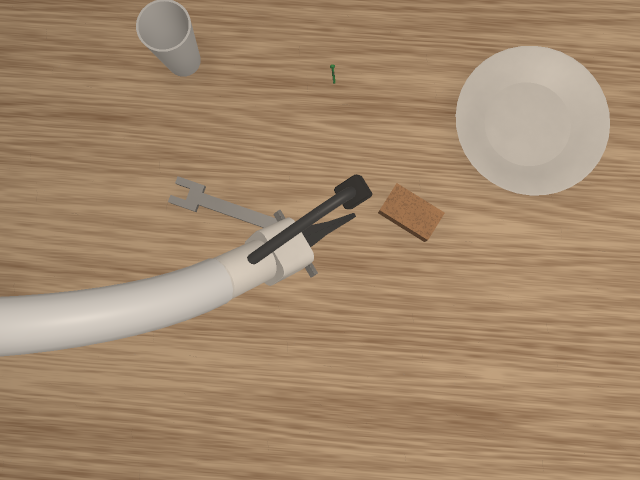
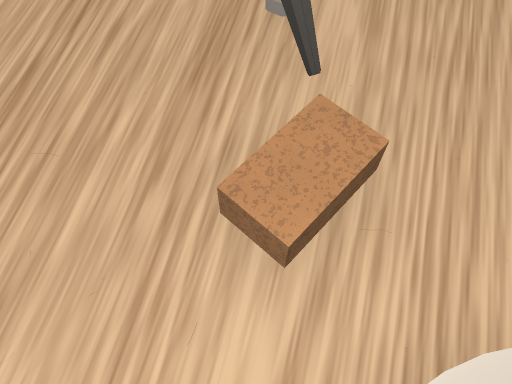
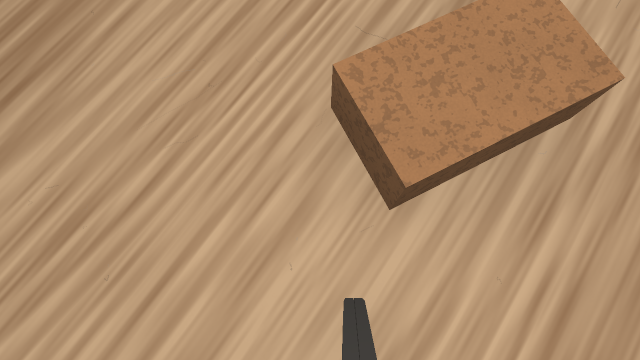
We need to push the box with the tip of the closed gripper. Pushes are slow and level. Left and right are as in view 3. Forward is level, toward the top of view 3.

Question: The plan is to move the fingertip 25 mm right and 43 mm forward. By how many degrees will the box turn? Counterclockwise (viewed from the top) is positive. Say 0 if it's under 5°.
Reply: -8

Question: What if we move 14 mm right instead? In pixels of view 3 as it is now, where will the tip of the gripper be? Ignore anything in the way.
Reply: (398, 302)

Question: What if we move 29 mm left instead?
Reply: (262, 303)

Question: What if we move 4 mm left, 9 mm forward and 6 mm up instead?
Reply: (342, 274)
